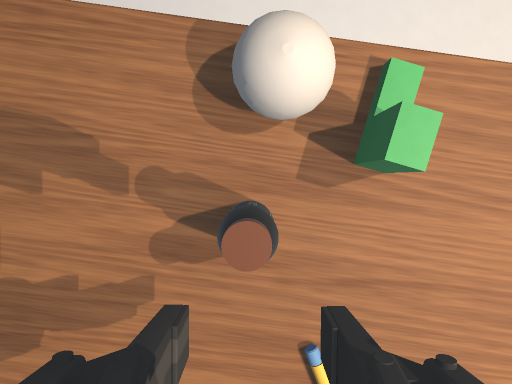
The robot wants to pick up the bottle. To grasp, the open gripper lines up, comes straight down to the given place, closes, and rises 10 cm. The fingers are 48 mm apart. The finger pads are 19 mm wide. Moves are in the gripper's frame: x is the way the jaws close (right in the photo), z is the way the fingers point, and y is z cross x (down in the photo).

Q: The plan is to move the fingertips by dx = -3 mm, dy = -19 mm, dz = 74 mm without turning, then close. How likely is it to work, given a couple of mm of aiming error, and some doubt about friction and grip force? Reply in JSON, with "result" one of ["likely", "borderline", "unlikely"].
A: {"result": "likely"}

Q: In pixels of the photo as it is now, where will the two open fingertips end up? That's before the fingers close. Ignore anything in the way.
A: [209, 240] and [292, 241]

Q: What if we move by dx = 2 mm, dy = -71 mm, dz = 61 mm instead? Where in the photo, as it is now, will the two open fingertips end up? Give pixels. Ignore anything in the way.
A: [214, 149] and [304, 150]

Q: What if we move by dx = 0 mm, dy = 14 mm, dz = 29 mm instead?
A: [201, 333] and [307, 334]

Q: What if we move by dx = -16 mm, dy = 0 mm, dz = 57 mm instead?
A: [179, 282] and [269, 283]

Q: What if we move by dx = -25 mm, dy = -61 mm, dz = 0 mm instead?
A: [120, 161] and [254, 162]

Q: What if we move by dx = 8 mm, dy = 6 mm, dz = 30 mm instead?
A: [219, 314] and [324, 315]

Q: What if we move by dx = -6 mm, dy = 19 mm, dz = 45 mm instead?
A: [195, 326] and [291, 327]

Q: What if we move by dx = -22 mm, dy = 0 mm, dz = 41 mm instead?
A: [159, 292] and [258, 293]
